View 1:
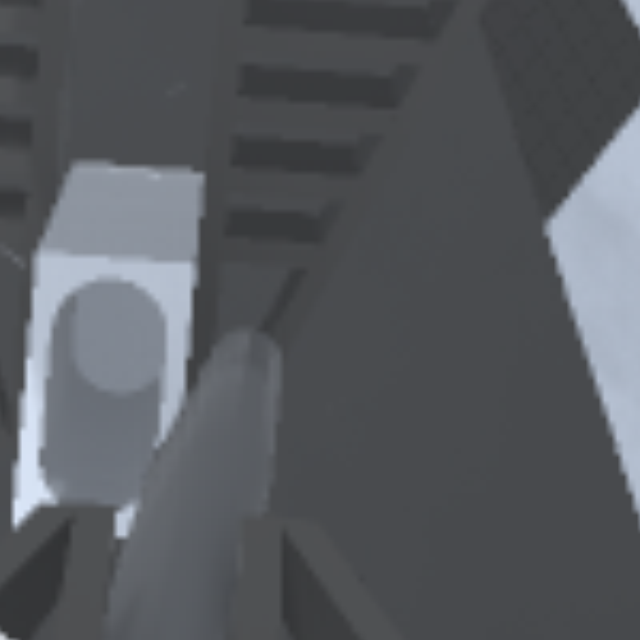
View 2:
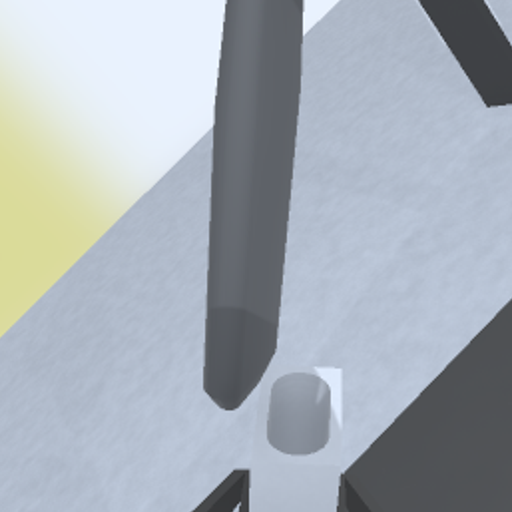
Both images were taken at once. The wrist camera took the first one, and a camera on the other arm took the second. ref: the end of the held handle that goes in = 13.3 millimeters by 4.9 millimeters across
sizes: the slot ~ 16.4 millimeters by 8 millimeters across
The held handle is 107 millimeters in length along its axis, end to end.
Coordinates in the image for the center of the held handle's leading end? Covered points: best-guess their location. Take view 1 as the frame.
(217, 411)

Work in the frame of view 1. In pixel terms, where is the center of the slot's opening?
(103, 397)

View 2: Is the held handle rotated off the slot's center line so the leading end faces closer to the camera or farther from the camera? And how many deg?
3 degrees farther

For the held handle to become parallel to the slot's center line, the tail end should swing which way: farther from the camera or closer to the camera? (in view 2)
Farther

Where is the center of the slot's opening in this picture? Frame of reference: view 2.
(299, 411)

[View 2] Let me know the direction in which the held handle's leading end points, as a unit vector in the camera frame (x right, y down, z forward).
[-0.13, 0.86, 0.49]

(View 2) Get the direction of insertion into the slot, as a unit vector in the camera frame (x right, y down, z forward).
[-0.09, 0.89, 0.44]

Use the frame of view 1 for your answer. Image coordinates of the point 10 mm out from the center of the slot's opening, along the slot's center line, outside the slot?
(95, 434)

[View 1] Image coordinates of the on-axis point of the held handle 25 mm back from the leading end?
(199, 492)

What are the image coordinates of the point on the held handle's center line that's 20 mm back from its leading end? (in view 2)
(248, 259)

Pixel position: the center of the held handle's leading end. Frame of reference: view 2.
(239, 390)

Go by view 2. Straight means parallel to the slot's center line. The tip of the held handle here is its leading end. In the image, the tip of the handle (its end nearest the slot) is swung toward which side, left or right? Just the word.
left

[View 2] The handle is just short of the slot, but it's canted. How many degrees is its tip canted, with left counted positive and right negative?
+2°

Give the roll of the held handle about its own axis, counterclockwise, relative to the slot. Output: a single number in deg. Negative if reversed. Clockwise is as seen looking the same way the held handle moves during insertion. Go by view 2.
-24

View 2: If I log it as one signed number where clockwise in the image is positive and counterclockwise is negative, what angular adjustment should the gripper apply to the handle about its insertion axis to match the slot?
-24°

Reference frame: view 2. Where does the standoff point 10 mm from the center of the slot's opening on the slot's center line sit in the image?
(303, 348)

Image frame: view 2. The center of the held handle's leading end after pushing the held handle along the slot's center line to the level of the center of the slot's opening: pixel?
(238, 410)

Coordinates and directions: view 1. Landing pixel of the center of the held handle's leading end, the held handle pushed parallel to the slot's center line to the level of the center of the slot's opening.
(217, 399)
